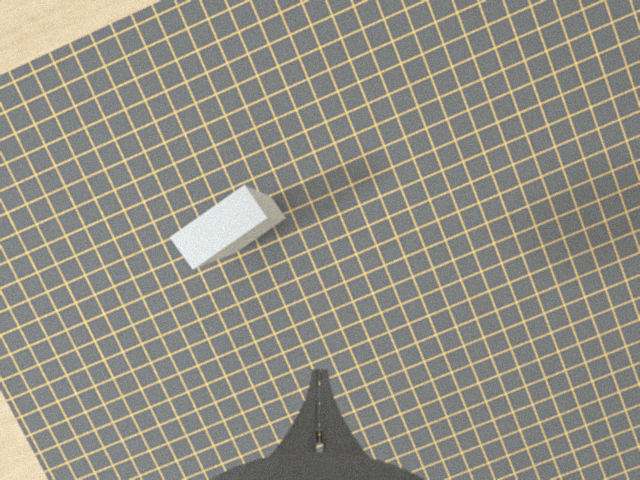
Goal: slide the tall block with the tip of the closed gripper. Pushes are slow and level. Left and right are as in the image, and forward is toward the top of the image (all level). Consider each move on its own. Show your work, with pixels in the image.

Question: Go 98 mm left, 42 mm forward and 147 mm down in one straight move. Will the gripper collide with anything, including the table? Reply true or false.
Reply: Path of the gripper's tip: (320, 373) to (220, 248)
Height above the table: 159 mm to 12 mm
After 154 mm, a finger hits the tall block at (224, 256).
Answer: true

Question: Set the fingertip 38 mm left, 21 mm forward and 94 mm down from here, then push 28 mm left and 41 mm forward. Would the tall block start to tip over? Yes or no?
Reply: Center of mass: (239, 225)
Path: (272, 282) to (236, 230)
The push is 65 mm up, and the edge of the base is 13 mm past the center of mass.
Tipping takes table friction over about 0.2, and most tables have more.
Answer: Yes

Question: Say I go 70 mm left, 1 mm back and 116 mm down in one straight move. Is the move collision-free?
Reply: Path of the gripper's tip: (320, 373) to (240, 301)
Height above the table: 159 mm to 43 mm
Nothing is in the way.
Answer: Yes
